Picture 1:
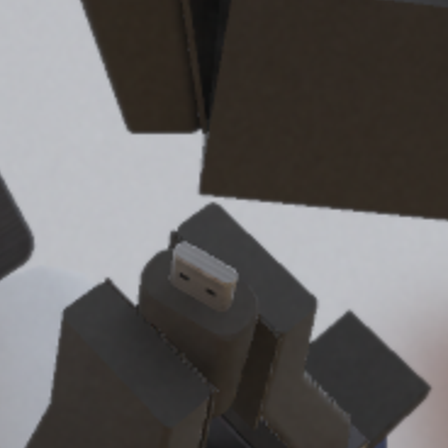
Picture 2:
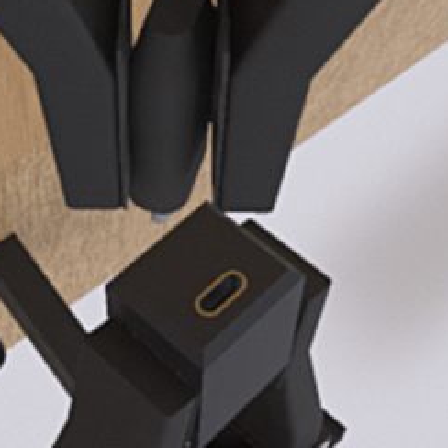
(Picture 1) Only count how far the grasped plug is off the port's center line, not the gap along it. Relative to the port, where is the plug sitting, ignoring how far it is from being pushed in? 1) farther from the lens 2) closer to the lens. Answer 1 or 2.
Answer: 2
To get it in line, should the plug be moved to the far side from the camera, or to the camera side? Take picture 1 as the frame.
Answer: To the far side from the camera, 5.4 mm.
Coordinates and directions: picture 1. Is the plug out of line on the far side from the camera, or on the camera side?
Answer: On the camera side, 5.4 mm.
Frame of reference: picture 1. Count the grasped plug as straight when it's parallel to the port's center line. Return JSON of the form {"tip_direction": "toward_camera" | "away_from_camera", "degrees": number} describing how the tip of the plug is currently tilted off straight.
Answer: {"tip_direction": "toward_camera", "degrees": 2}
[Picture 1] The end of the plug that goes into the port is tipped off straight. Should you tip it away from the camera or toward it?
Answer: away
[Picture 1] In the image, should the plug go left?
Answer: No
